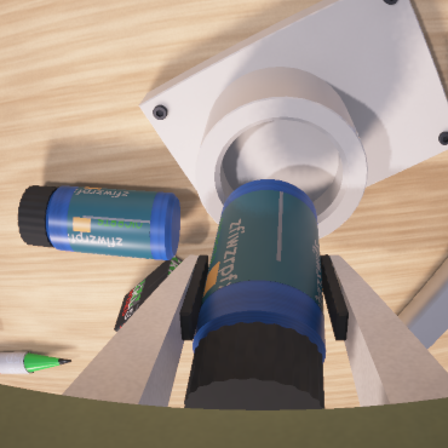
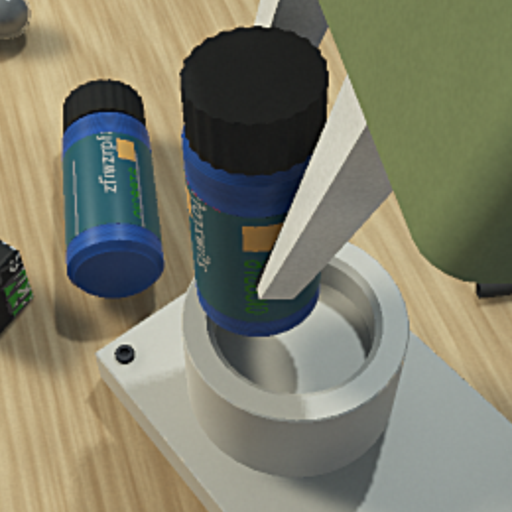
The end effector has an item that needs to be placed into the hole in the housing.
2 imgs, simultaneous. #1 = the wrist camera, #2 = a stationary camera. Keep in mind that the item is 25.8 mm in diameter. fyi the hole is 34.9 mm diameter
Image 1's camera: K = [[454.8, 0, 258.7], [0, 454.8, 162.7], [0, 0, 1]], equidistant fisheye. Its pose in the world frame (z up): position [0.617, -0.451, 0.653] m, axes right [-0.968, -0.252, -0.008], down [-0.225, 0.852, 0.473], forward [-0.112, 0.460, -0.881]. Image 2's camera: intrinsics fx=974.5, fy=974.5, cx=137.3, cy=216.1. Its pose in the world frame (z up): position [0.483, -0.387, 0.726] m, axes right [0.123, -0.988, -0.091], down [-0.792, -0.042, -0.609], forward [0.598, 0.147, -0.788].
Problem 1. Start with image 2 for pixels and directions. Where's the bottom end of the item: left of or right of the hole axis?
left

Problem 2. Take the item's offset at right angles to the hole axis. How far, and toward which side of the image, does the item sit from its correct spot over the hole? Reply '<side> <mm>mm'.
left 7.8mm

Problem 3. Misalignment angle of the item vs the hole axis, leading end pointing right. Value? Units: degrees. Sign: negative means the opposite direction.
1

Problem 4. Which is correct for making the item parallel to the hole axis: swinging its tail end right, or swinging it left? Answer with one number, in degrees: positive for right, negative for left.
1

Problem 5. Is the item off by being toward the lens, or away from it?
Away from the lens, 1.6 mm.

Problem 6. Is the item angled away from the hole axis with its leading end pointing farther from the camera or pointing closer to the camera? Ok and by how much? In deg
closer, 3 degrees
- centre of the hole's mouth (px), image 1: (281, 179)
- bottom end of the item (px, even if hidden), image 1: (269, 215)
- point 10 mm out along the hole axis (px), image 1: (283, 199)
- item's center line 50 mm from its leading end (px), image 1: (257, 366)
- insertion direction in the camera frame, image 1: [0.01, -0.47, 0.88]
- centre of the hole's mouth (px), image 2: (293, 317)
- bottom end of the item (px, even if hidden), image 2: (257, 291)
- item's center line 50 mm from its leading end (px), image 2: (254, 121)
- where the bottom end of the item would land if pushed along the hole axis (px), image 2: (257, 309)
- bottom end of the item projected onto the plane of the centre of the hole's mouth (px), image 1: (269, 201)

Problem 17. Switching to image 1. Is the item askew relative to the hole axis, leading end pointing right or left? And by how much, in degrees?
right, 3 degrees

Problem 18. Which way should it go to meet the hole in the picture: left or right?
Right

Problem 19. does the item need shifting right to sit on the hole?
yes
